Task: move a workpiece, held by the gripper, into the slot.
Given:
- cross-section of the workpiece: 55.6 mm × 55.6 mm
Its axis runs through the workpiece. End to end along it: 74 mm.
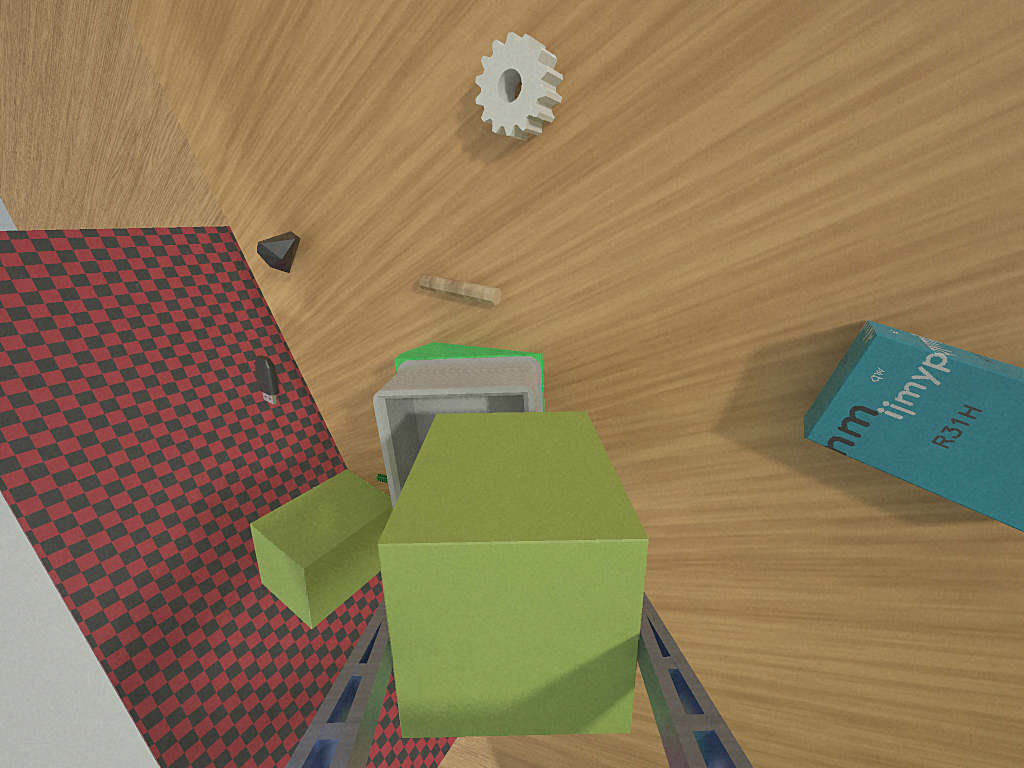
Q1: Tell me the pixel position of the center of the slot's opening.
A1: [459, 461]
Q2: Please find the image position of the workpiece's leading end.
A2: [512, 478]
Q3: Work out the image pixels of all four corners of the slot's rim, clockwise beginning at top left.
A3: [382, 400], [523, 396], [530, 518], [403, 517]
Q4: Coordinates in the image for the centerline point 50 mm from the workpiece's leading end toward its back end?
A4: [513, 570]
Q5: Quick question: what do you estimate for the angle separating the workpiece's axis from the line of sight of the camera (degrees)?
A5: 30°
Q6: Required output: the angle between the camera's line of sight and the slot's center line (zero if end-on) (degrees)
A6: 33°
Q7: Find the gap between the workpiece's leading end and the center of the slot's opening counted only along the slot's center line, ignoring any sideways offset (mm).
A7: 14.6 mm
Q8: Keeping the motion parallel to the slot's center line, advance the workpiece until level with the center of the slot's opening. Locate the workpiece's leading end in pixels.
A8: [515, 459]
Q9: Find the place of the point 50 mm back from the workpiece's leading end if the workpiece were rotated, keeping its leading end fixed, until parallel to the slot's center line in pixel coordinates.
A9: [497, 576]
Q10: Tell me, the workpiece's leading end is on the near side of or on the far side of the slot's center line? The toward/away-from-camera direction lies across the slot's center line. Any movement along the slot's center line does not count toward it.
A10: Near side
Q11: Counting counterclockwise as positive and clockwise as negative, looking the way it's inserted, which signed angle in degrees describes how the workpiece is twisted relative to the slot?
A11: -3°
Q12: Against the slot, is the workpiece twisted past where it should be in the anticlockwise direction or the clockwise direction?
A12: clockwise
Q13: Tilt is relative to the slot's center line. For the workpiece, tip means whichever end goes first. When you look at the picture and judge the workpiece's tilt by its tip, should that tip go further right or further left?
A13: The tip should go further right.
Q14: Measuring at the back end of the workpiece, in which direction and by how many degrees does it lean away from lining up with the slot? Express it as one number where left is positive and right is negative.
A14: -4°
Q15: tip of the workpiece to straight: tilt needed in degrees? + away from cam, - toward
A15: -4°
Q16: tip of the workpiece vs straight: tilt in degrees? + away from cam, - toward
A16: +4°
